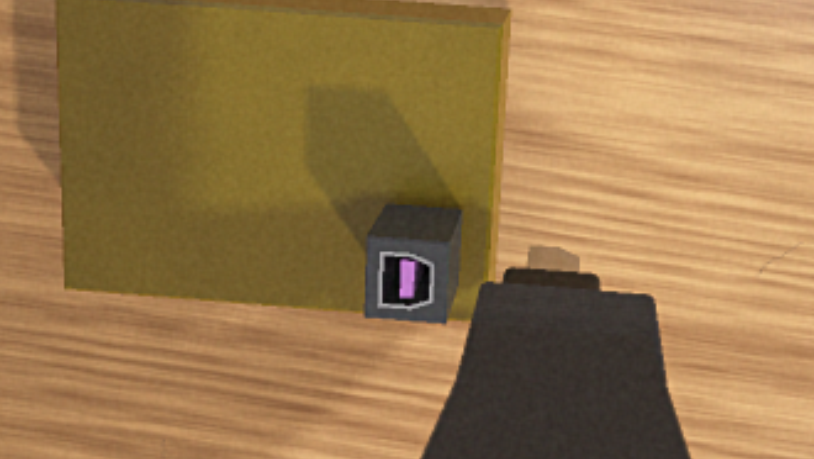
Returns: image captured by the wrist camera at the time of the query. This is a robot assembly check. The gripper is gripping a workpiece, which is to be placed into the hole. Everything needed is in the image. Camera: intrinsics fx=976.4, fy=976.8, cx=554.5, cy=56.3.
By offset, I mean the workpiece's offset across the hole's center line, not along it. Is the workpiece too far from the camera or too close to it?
Too close to the camera, by 15.5 mm.

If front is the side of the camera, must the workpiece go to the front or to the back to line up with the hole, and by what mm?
To the back, 15.5 mm.

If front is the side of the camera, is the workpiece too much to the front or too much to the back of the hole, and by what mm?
Too much to the front, 15.5 mm.

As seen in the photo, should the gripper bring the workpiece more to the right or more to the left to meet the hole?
It should bring it more to the left.

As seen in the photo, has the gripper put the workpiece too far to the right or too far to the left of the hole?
It has put it too far to the right.

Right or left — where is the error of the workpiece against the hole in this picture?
Right
